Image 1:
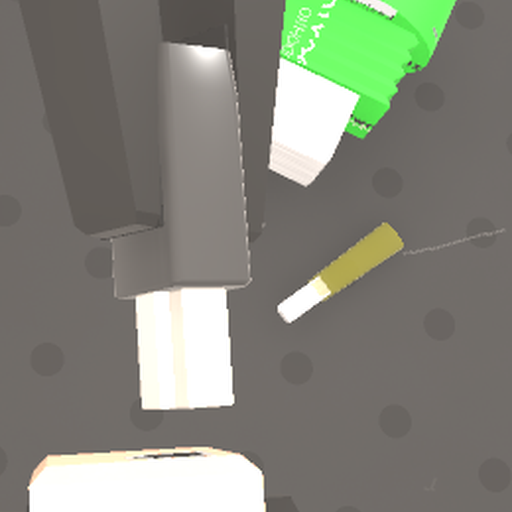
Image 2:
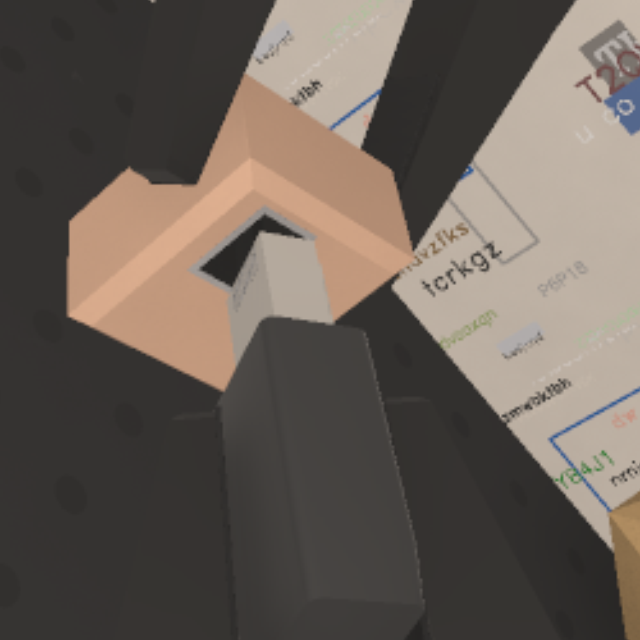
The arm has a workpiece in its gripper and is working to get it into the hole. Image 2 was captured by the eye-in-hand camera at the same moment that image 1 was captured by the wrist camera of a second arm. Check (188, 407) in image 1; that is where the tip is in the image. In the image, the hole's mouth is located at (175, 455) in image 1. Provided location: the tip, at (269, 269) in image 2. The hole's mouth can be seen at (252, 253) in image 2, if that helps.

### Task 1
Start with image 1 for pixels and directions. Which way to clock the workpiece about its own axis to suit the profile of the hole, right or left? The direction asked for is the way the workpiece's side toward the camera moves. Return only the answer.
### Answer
Left

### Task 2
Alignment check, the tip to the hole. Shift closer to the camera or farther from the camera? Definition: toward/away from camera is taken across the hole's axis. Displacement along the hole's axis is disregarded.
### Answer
Farther

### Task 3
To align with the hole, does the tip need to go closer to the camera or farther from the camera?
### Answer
Farther

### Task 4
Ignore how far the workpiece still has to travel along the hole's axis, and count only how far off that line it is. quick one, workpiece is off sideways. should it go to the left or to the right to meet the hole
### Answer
to the left

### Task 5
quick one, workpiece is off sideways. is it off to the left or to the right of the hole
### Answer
to the right

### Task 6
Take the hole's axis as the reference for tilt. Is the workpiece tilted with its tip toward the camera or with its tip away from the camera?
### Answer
It's tilted 2° with its tip away from the camera.

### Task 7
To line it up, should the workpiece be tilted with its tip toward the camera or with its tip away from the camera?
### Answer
Tilt it 2° with its tip toward the camera.

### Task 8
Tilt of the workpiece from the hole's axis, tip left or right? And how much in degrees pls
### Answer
0°
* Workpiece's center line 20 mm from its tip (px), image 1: (178, 255)
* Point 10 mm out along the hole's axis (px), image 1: (171, 379)
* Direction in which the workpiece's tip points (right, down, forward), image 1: [0.06, 0.99, -0.13]
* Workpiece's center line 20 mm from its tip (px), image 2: (293, 409)
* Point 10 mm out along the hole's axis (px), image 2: (260, 317)
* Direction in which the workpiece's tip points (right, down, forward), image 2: [-0.14, -0.61, 0.78]
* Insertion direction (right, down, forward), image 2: [-0.12, -0.62, 0.77]
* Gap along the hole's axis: 6.3 mm
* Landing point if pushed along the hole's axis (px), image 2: (263, 230)
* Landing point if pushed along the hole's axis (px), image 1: (191, 455)
